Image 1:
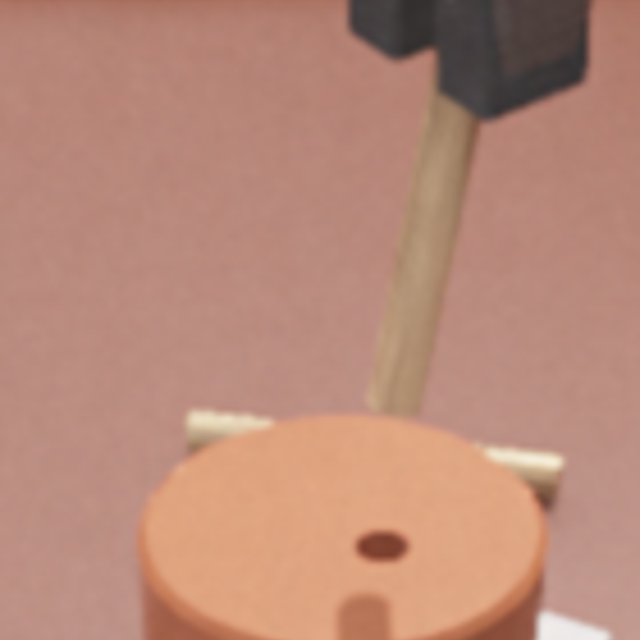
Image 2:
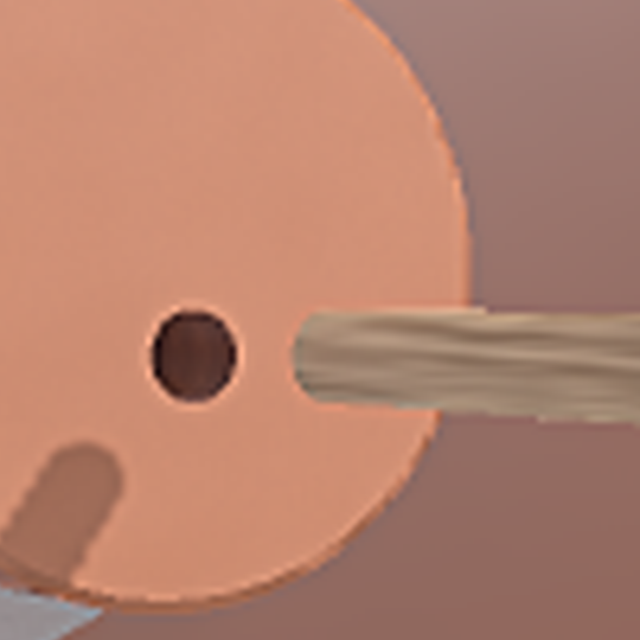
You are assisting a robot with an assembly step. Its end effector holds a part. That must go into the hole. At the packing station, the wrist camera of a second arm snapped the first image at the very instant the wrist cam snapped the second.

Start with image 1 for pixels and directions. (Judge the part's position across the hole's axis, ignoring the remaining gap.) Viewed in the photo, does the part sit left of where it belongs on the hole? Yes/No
No
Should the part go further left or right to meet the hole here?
left
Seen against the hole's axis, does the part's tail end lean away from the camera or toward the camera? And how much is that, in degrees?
4 deg away
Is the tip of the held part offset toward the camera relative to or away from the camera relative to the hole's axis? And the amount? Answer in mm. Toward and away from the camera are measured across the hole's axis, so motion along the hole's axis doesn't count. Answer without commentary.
0.5 mm away
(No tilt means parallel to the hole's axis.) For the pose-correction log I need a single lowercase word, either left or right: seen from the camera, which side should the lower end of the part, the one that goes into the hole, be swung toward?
right
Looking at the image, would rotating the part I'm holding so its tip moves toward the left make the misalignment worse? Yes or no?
Yes
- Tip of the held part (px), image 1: (394, 404)
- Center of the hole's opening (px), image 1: (382, 546)
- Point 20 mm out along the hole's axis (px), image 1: (388, 390)
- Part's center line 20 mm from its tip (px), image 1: (430, 227)
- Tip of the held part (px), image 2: (329, 356)
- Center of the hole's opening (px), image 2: (193, 356)
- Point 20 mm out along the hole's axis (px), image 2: (332, 356)
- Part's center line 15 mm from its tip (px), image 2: (490, 363)
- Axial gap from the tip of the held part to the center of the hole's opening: 18.0 mm
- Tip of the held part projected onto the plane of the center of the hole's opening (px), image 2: (205, 356)
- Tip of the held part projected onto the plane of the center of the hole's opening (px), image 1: (388, 543)
